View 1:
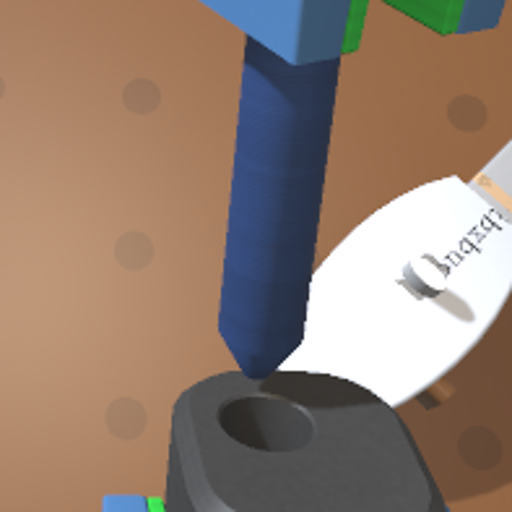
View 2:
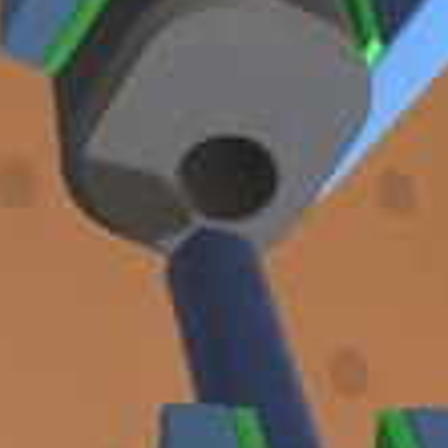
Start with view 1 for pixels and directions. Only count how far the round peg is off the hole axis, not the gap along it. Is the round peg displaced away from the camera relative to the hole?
Yes
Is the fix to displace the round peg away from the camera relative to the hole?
No
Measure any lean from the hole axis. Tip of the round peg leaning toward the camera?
No
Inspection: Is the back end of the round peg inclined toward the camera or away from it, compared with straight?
The back end is inclined 3° toward the camera.
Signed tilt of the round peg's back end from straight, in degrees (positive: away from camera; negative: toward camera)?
-3°
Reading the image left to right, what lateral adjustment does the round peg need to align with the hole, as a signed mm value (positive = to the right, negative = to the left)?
+1.6 mm
